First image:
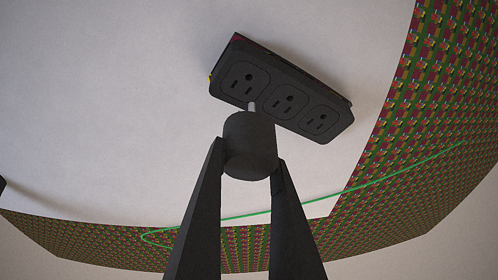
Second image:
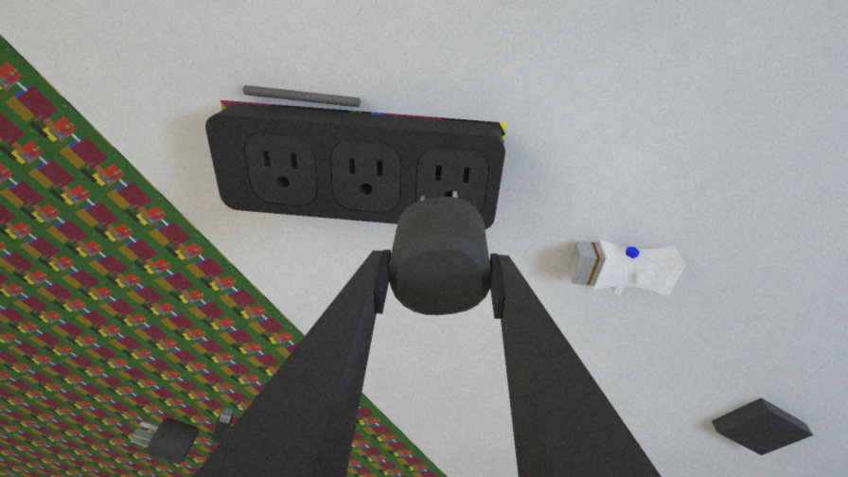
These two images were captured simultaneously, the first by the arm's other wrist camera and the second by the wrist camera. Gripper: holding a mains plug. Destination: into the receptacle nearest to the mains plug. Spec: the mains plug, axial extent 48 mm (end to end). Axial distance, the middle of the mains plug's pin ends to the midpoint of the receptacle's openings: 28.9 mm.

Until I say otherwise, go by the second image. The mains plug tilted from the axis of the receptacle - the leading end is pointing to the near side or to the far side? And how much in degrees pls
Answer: 0 degrees

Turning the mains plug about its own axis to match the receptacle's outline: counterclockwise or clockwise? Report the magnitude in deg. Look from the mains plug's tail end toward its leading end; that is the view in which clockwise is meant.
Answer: Clockwise, 13 degrees

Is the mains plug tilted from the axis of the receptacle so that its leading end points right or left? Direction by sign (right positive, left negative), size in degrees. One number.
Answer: -1
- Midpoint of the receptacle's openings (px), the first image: (245, 83)
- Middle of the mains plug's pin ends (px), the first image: (249, 110)
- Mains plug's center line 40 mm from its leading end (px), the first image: (249, 157)
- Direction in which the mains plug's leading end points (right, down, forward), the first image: [0.00, -0.75, 0.66]
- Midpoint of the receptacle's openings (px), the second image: (451, 185)
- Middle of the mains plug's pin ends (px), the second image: (441, 212)
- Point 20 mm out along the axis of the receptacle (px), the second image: (450, 204)
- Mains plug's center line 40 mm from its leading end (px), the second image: (439, 269)
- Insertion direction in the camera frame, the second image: [0.07, -0.52, 0.85]
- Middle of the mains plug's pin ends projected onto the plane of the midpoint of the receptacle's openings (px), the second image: (444, 182)
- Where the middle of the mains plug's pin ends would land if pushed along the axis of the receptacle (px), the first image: (248, 85)
